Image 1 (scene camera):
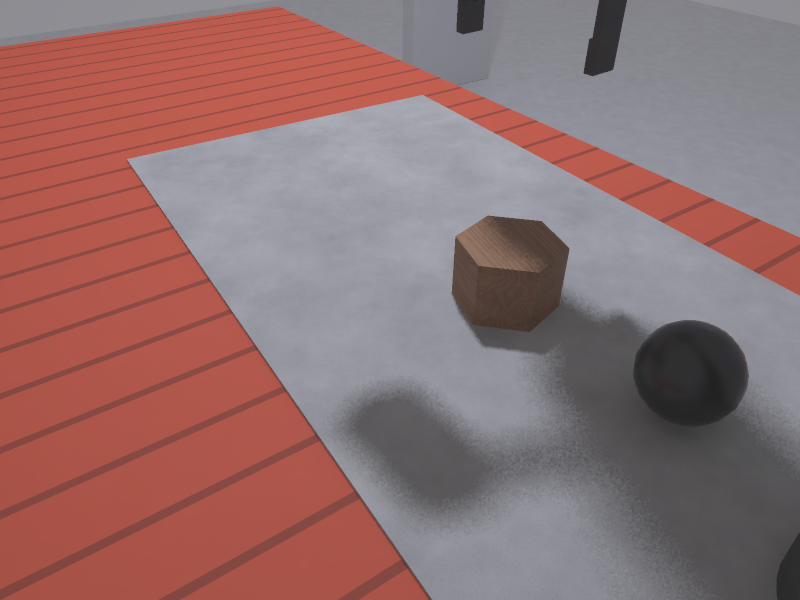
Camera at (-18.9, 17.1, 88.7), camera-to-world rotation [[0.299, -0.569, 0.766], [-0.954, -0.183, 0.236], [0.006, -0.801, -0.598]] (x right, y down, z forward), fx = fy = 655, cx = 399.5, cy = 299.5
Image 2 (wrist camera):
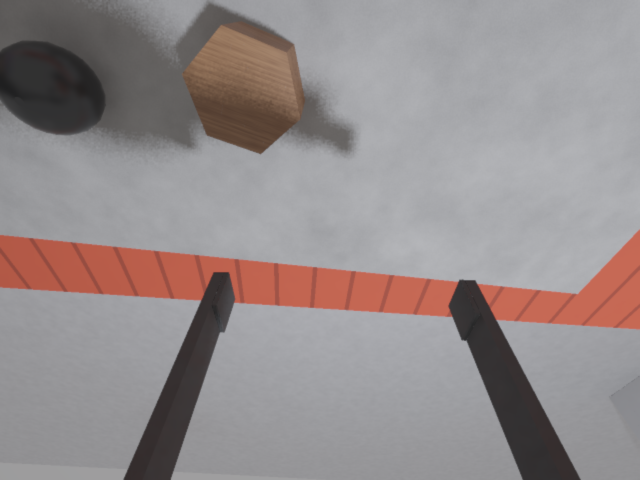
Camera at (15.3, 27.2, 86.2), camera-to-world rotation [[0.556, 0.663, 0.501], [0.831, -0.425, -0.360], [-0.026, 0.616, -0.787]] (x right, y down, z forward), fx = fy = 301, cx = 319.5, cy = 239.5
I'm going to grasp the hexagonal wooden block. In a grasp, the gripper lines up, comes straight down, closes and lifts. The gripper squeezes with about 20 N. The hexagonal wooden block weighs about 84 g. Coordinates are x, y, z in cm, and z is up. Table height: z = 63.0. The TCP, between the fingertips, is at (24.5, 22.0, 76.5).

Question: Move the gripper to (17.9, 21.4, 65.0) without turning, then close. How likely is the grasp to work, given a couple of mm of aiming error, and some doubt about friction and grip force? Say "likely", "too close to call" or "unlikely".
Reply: likely

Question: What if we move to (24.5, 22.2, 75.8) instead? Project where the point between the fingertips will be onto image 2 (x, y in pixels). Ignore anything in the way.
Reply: (344, 276)

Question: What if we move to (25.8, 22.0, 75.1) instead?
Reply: (354, 283)

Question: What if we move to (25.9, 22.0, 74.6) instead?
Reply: (355, 278)

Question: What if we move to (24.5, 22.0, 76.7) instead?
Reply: (342, 291)

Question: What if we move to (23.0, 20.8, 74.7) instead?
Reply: (306, 253)

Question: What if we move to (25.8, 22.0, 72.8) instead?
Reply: (352, 254)

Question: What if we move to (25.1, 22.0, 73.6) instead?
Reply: (347, 257)

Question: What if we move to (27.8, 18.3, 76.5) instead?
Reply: (316, 347)
